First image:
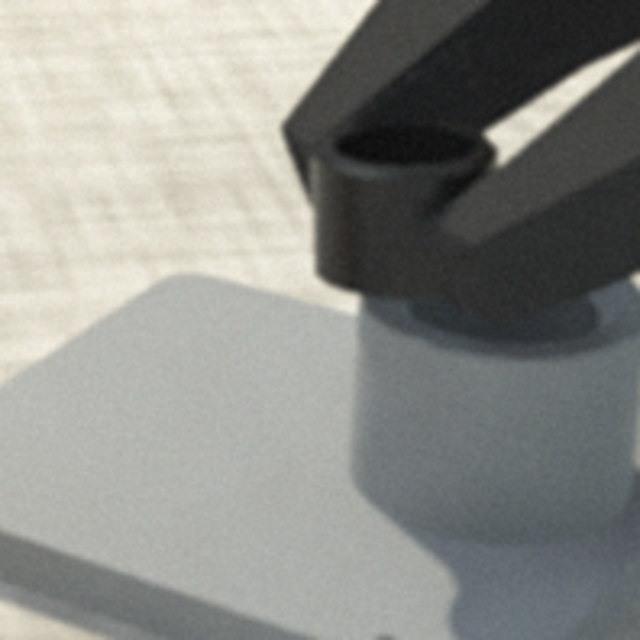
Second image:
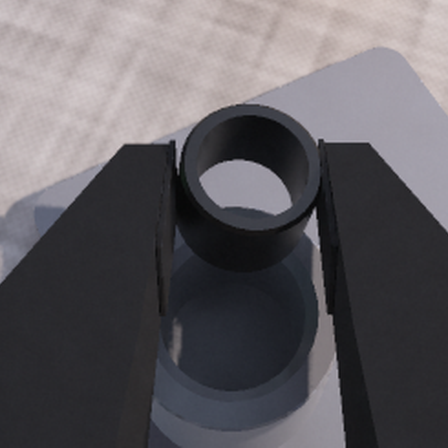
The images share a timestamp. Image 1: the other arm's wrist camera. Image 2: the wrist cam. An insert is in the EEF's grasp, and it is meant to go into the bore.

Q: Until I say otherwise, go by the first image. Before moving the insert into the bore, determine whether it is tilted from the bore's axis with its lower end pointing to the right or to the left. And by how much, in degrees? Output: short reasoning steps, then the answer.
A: Lower end at (405, 267)
10 mm back along its center line: (405, 190)
If it were straight, that would be at (410, 192)
The difference has a component of 5.4 px to the left
At about 8.34 px/mm, that's 5.4 / 8.34 = 0.6 mm
Its rear end leans asin(0.6 / 10) = 3° that way, so its lower end points to the right
So: 3 deg right
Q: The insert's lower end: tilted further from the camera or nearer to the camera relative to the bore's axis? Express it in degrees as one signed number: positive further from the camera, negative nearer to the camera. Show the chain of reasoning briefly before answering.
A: If it were straight, the insert would be seen about 66° from end-on
It's seen about 70° from end-on
Its rear end leans 70 - 66 = 4° further from the camera, so its lower end points nearer to the camera
So: -4
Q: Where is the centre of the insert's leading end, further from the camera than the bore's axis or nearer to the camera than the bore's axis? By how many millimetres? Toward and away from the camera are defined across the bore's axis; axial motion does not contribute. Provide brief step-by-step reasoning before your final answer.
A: The first image: lower end at (405, 267), bore at (504, 294)
The second image: lower end at (241, 206), bore at (232, 309)
Let g be the gap along the axis, d the offset away from the first image's camera, and s the offset to the right in the first image
s ≈ -12.3 mm
In the first image it looks 2.3 mm out along the axis: 0.91 g + 0.42 d + 0.01 s = 2.3
In the second image it looks 0.7 mm across the axis (right is positive): 0.79 d - 0.61 s = 0.7
Solving: g = 6.6 mm, d = -8.6 mm
So: 8.6 mm nearer
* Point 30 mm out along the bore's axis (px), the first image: (523, 70)
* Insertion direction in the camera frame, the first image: [-0.01, 0.91, 0.42]
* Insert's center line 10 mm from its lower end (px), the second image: (248, 180)
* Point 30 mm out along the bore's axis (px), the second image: (235, 238)
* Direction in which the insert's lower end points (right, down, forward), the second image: [-0.14, 0.59, 0.79]
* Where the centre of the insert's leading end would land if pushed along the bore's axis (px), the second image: (240, 222)
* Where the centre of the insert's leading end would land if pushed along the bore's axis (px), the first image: (401, 316)
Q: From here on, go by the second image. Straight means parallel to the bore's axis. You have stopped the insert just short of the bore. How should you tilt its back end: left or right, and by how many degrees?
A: Left, 6°
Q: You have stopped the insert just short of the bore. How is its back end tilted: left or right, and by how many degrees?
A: Right, 6°
